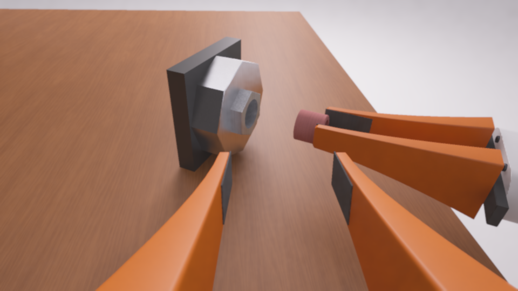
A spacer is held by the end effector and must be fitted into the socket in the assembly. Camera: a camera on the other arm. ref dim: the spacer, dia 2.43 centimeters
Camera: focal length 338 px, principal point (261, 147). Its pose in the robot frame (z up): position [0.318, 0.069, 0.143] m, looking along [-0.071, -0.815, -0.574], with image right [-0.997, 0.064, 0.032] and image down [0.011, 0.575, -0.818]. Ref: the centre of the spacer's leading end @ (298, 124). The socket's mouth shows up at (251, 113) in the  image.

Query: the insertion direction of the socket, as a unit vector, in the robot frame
[0.89, -0.46, 0.00]

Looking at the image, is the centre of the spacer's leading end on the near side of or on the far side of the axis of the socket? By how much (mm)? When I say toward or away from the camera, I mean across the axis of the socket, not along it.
Hard to tell from this view: probably between 7.0 mm to the near side and 3.0 mm to the far side. I'd look again from closer, or from another side.

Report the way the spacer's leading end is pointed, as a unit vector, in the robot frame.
[0.88, -0.47, 0.00]

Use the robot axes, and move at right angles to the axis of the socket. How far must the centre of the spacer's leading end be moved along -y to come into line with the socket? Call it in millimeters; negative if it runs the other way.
-0.5

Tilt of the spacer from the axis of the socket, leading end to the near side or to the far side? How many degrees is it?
0°

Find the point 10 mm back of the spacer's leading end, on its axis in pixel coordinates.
(310, 127)

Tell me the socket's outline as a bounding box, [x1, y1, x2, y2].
[244, 99, 257, 128]

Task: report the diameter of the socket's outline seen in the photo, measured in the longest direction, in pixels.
30 px

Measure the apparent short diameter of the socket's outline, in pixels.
11 px

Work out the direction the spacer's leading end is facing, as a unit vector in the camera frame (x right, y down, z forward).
[-0.91, -0.26, 0.32]

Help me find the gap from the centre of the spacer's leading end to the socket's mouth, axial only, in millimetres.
40.7 mm

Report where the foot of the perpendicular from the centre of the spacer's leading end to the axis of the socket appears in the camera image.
(298, 125)

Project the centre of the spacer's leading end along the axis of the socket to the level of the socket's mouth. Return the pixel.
(251, 112)
